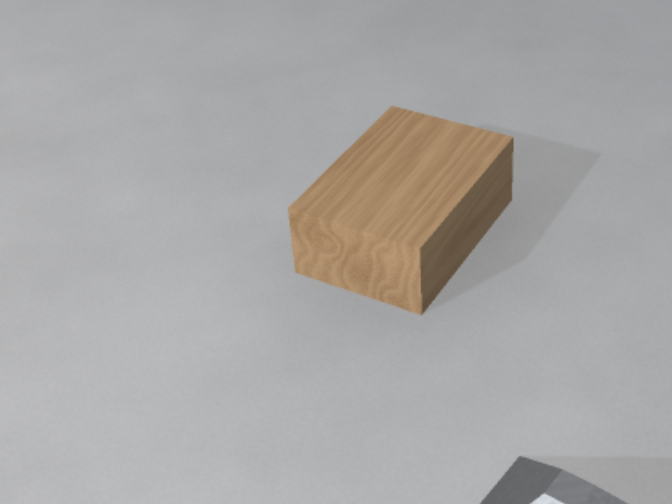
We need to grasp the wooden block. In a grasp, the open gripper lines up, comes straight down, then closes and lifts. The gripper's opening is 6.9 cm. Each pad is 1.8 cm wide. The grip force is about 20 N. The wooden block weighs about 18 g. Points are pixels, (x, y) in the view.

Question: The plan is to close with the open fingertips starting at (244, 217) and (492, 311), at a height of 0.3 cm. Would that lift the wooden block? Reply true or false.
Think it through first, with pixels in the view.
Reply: Way in: clear.
The fingers overlap it by 1.6 cm from their tips.
Width at the pads: 3.3 cm
Once gripped, the pads press on it head-on.
Weight: about 18 g
Center of mass: (405, 203), 1.9 cm horizontally from the middle of where it's gripped
The pads can hold that.
Answer: true
